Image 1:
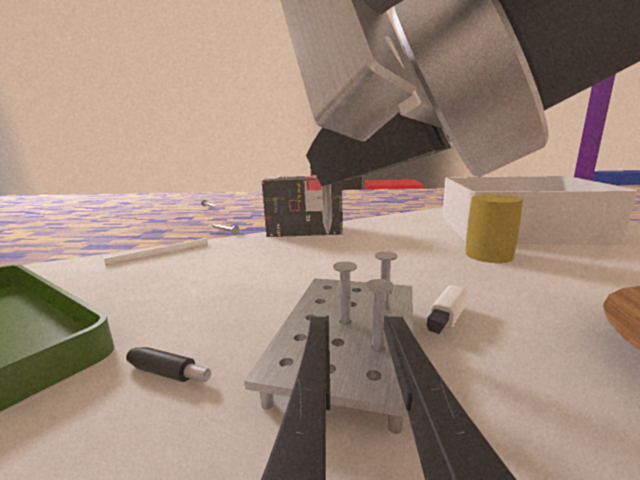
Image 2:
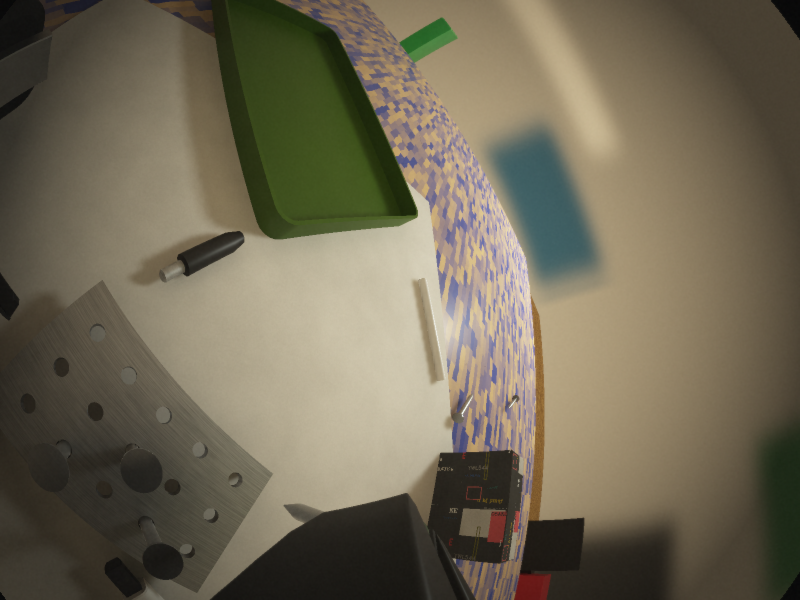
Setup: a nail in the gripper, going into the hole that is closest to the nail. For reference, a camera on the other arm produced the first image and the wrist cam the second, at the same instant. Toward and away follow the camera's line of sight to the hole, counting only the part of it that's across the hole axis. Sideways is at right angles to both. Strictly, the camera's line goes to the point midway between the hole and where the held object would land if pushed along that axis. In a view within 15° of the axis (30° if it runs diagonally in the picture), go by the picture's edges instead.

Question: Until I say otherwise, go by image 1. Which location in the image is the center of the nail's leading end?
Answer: x=327, y=234
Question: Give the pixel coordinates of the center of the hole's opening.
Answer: x=327, y=287
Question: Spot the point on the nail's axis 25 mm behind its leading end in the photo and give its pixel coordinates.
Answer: x=326, y=189
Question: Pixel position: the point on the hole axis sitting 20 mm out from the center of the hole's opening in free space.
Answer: x=326, y=255
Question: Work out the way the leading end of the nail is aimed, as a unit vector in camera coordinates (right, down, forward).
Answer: [0.03, 0.95, 0.31]
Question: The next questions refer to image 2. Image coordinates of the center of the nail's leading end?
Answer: x=284, y=505
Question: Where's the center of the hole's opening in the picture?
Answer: x=235, y=479
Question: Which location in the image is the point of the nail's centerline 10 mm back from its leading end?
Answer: x=305, y=514
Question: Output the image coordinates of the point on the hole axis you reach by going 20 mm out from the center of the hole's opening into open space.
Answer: x=260, y=492
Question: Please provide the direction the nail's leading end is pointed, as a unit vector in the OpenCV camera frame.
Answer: [-0.78, 0.26, 0.56]
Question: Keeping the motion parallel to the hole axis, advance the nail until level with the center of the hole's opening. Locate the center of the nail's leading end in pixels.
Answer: x=238, y=483
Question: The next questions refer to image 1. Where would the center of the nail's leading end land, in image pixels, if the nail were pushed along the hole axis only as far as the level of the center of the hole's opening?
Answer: x=329, y=286
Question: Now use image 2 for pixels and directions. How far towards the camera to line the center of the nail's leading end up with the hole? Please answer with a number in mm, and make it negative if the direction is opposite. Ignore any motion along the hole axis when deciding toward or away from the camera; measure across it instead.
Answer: 1.6
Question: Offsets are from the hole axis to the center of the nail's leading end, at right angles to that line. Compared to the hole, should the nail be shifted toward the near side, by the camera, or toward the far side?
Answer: Toward the near side, 1.6 mm.
